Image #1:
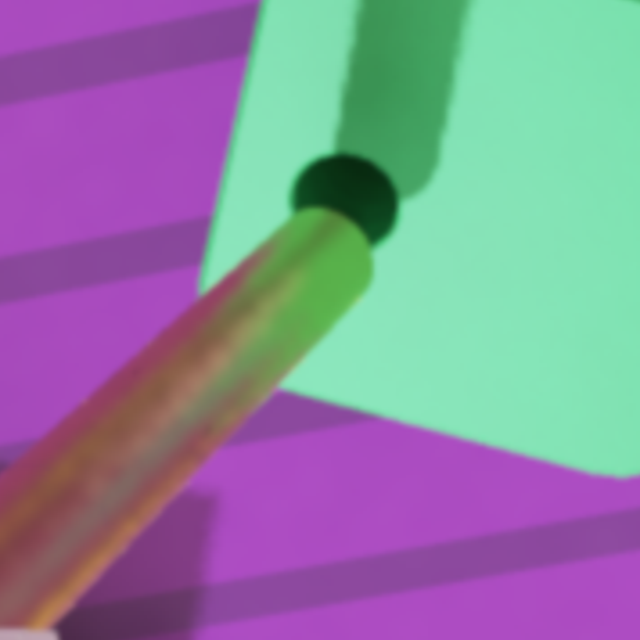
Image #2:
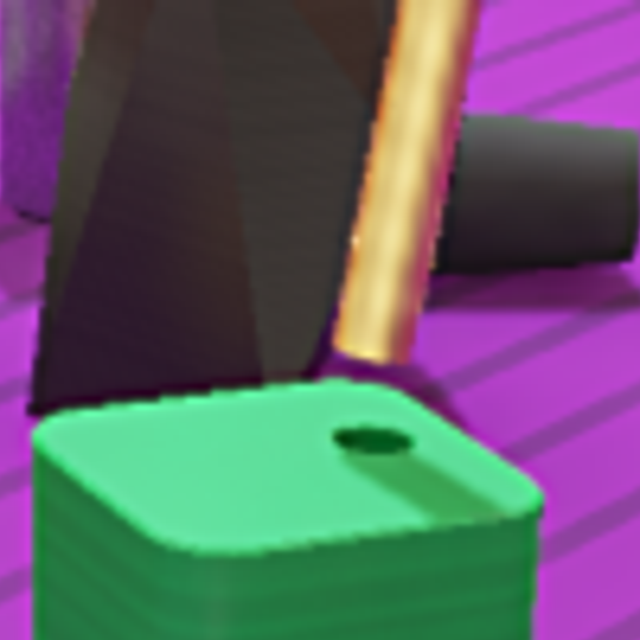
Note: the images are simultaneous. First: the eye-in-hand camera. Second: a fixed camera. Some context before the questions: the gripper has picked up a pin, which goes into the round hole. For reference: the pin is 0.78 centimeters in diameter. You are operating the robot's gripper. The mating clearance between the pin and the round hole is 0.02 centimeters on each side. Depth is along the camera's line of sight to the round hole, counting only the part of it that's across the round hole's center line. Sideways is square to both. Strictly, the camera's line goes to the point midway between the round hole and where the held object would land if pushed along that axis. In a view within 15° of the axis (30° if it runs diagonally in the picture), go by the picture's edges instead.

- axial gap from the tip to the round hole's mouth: 8.7 mm
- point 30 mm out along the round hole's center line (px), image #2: (389, 126)
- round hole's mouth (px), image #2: (373, 438)
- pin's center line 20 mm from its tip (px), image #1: (176, 401)
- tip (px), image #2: (372, 351)
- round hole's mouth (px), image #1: (344, 204)
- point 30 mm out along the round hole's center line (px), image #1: (222, 419)
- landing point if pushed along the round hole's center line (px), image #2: (367, 439)
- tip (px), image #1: (323, 258)
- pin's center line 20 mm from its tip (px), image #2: (414, 139)
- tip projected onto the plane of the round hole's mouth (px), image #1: (353, 206)
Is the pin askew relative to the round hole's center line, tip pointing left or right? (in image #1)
right
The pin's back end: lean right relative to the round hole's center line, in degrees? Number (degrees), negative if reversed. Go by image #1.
-10
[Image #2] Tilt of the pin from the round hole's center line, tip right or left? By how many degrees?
9 deg left
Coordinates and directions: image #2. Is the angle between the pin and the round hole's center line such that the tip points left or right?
left
